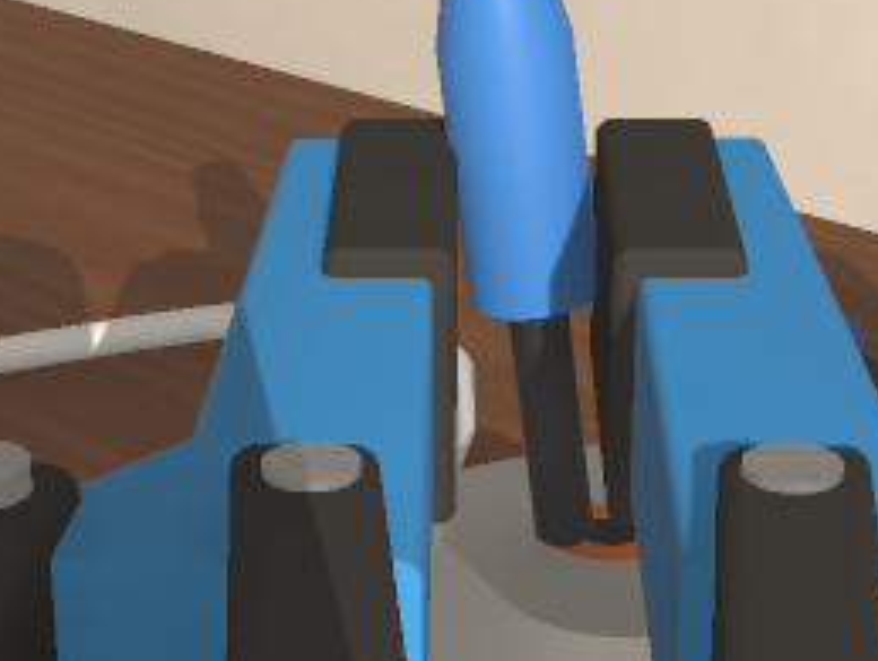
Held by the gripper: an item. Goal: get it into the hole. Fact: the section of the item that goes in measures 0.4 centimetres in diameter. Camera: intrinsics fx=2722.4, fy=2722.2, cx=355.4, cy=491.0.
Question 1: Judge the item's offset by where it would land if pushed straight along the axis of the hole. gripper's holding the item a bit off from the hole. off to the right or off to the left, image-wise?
to the left
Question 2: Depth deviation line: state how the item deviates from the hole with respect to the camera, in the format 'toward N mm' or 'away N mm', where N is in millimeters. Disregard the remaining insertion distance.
toward 2.0 mm
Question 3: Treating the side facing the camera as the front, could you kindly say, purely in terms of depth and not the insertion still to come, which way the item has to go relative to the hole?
Toward the back
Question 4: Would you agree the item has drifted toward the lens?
Yes
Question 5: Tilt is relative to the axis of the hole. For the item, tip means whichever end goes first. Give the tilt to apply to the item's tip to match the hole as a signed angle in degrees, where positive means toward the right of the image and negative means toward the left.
-8°
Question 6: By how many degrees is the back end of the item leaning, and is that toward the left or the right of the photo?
8°, toward the left.
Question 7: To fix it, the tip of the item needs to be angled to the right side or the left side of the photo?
It needs to be angled to the left side.
